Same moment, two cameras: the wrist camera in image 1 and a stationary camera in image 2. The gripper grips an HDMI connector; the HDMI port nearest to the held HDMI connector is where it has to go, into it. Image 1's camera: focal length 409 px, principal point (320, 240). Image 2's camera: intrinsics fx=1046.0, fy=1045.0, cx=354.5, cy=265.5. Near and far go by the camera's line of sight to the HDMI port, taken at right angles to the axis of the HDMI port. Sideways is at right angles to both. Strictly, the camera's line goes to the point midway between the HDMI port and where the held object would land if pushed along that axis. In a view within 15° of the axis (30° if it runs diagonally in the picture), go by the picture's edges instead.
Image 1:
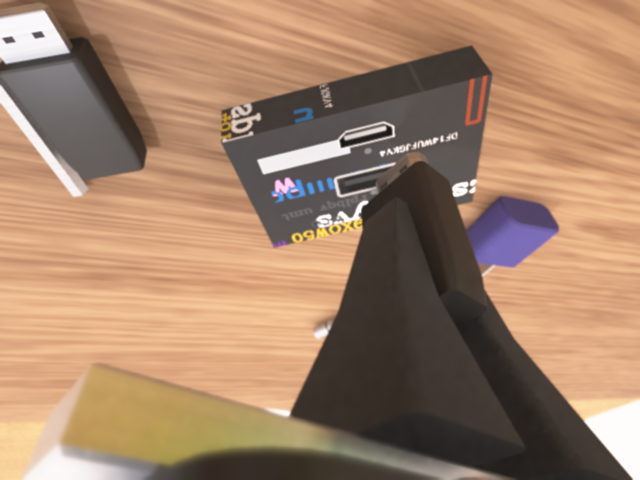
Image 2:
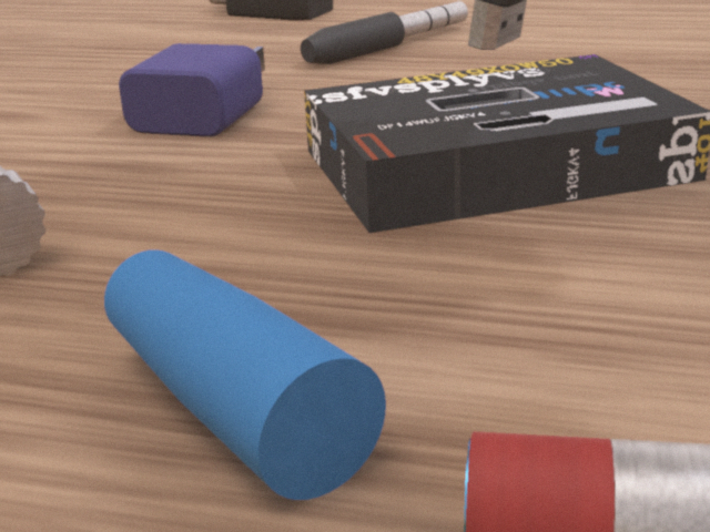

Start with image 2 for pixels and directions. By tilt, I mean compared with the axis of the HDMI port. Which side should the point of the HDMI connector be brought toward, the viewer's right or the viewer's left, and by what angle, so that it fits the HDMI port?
The viewer's right, 8.5°
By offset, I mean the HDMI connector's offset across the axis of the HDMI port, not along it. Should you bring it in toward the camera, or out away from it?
Out away from it
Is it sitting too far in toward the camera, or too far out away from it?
Too far in toward the camera
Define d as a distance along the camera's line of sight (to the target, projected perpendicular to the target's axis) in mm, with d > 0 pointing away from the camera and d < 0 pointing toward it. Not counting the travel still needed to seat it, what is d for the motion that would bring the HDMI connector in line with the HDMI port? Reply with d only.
2.5
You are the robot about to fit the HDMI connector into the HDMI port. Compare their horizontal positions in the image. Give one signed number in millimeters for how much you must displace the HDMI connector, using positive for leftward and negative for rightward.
-3.7 mm
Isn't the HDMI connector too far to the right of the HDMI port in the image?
No
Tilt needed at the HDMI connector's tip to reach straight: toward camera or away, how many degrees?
Toward, 4.1°
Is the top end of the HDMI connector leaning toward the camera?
Yes
